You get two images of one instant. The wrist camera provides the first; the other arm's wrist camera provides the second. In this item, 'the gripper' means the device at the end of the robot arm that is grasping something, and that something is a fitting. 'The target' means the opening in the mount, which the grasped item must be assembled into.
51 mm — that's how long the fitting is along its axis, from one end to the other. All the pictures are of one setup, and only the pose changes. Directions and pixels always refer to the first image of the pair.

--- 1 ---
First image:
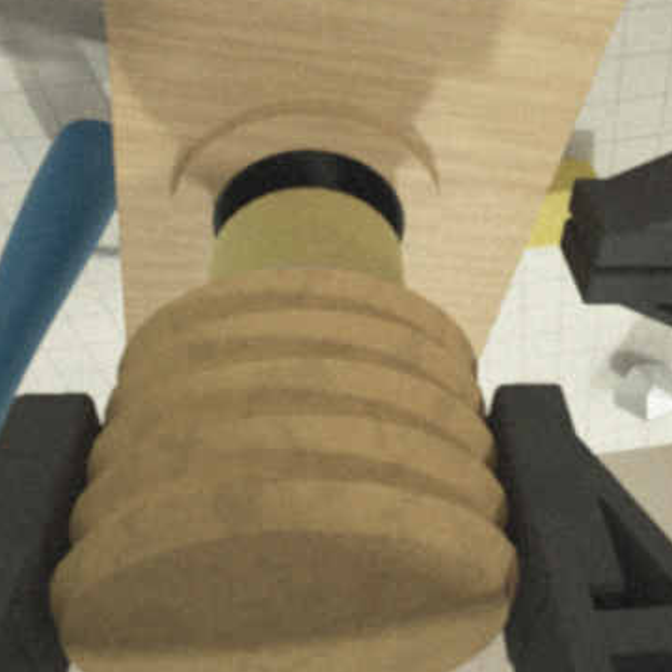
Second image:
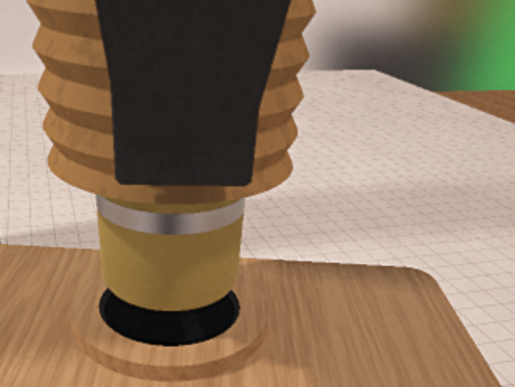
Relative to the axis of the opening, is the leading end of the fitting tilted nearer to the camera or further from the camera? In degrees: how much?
0°
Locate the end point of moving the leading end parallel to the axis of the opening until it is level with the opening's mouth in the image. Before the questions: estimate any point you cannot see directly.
[310, 227]
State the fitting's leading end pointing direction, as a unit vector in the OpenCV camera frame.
[-0.09, -0.60, 0.79]

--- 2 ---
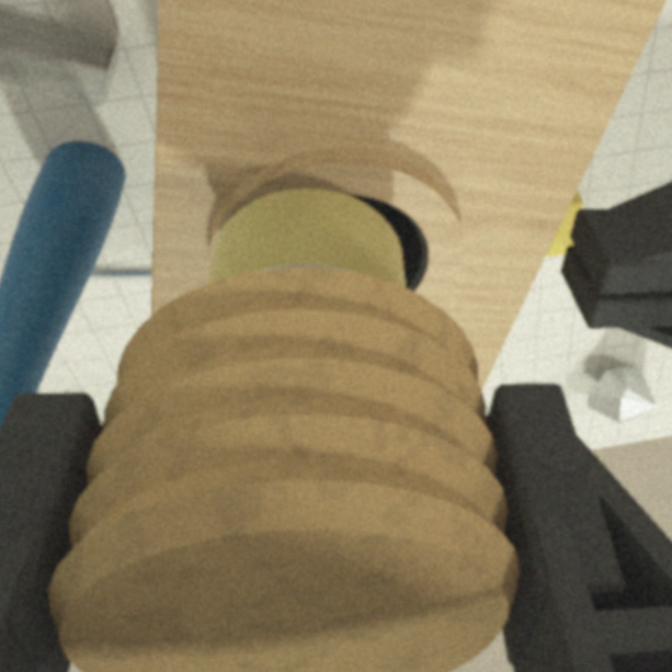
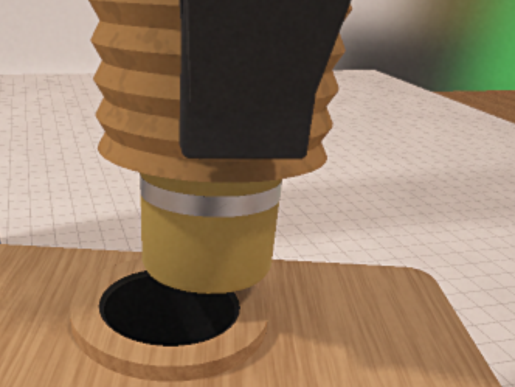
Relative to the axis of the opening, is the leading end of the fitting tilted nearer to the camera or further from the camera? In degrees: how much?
0°
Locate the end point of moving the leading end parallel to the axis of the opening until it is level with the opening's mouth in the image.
[308, 229]
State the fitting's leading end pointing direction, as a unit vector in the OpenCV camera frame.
[-0.09, -0.60, 0.79]

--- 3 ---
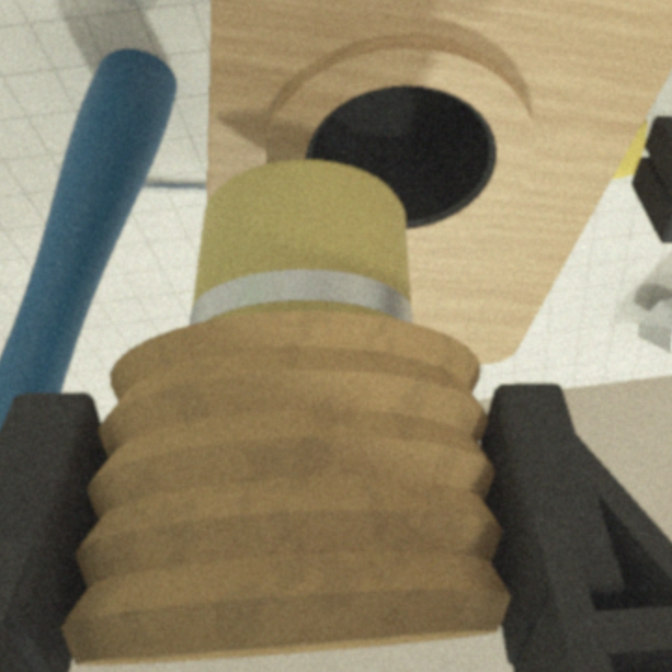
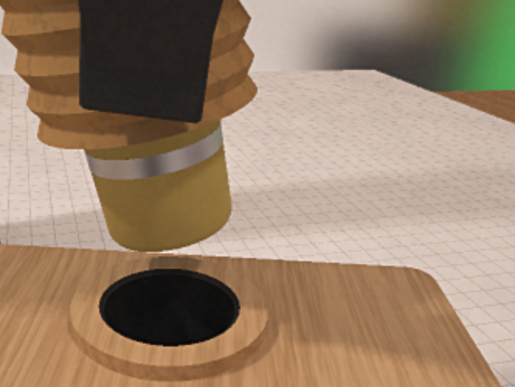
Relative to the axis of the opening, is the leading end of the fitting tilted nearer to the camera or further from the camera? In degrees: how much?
Nearer, 12°
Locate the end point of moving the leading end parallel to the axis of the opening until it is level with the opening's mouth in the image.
[308, 160]
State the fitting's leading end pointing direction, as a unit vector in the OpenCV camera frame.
[-0.07, -0.82, 0.57]

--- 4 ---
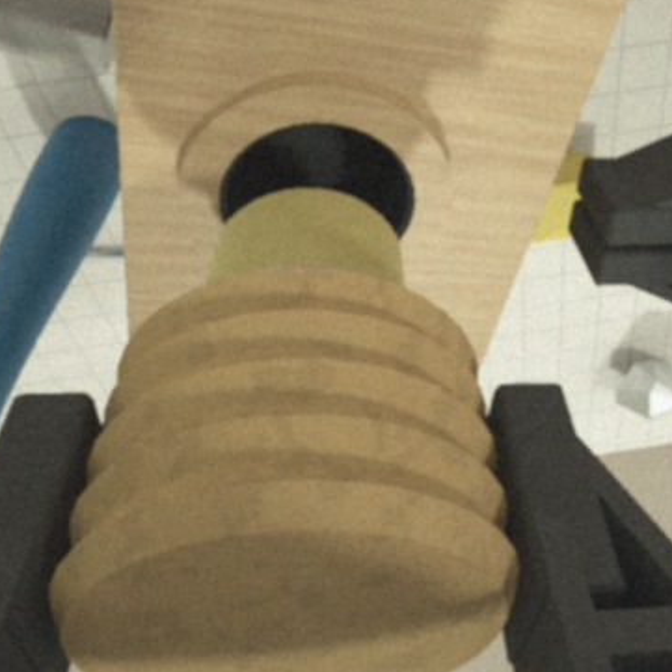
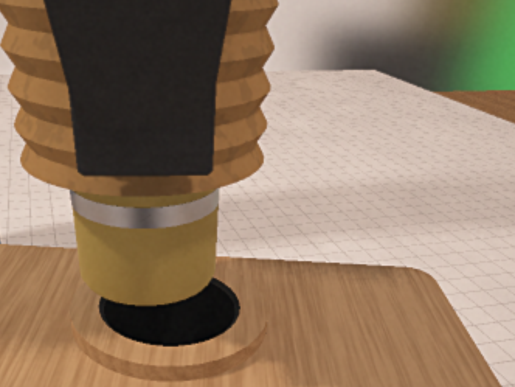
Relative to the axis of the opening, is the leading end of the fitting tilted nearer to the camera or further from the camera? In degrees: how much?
Nearer, 1°
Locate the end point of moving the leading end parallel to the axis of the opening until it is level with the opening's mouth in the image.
[309, 227]
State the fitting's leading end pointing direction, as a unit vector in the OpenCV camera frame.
[-0.09, -0.60, 0.79]
